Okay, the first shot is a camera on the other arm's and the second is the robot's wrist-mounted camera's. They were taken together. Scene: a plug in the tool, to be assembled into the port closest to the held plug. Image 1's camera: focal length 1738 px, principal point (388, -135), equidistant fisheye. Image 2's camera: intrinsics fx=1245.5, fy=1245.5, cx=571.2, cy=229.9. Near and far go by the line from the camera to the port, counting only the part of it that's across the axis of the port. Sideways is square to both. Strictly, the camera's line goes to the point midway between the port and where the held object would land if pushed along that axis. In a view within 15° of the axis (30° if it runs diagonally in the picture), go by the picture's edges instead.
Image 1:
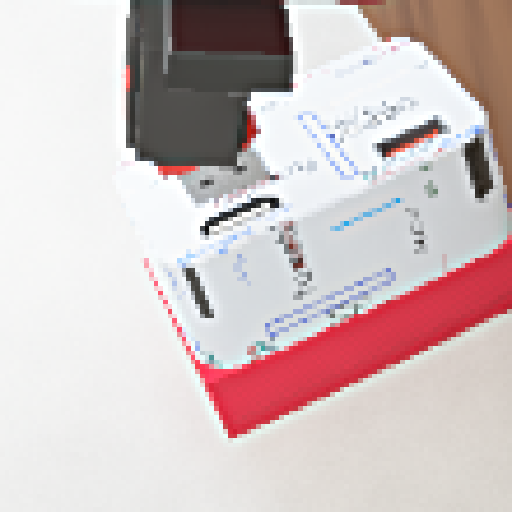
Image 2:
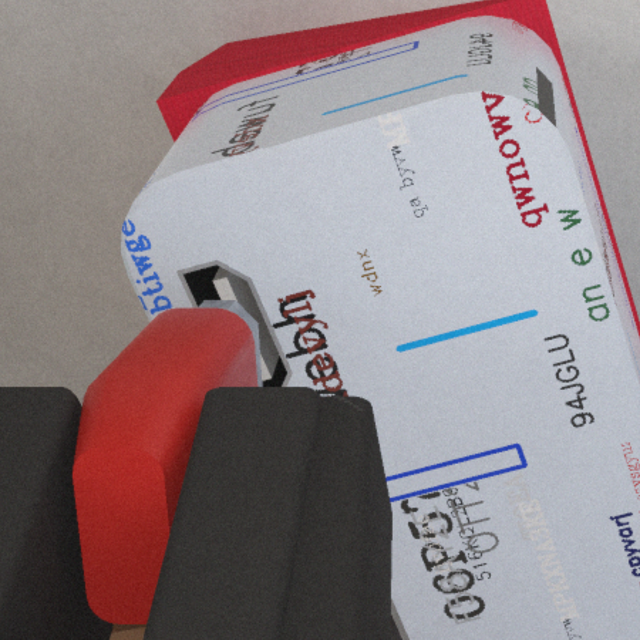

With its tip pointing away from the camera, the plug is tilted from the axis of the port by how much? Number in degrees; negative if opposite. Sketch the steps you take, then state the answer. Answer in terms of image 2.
Tip at (236, 374)
20 mm back along its center line: (165, 477)
If it were straight, that would be at (182, 515)
The difference has a component of 28.2 px closer to the camera
At about 11.09 px/mm, that's 28.2 / 11.09 = 2.5 mm
Its rear end leans asin(2.5 / 20) = 7° that way, so its tip points farther from the camera
So: +7
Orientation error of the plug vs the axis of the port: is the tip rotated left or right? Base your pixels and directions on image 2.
right
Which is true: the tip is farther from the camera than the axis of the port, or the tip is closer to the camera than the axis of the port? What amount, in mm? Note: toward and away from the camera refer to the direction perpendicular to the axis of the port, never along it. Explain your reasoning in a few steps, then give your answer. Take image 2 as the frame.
Image 2: tip at (236, 374), port at (241, 334)
Image 1: tip at (232, 185), port at (238, 214)
Let g be the gap along the axis, d the offset away from image 2's camera, and s the offset to the right in image 2
s ≈ 0.9 mm
In image 2 it looks 3.4 mm out along the axis: 0.52 g + 0.85 d - 0.01 s = 3.4
In image 1 it looks 5.1 mm out along the axis: 0.81 g - 0.32 d + 0.49 s = 5.1
Solving: g = 5.9 mm, d = 0.4 mm
So: farther, 0.4 mm
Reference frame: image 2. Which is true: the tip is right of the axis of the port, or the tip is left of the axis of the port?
right
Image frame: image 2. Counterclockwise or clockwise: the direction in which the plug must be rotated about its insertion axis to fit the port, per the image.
counterclockwise
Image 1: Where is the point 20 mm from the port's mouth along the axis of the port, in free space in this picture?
(205, 124)
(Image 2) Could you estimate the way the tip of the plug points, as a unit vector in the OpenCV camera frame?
[0.00, -0.27, 0.96]
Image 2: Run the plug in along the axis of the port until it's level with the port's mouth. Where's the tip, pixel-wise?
(249, 341)
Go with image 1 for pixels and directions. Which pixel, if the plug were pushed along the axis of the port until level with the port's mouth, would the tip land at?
(242, 211)
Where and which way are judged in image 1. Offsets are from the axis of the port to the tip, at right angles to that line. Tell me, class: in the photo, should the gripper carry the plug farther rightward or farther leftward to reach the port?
It should carry it farther leftward.
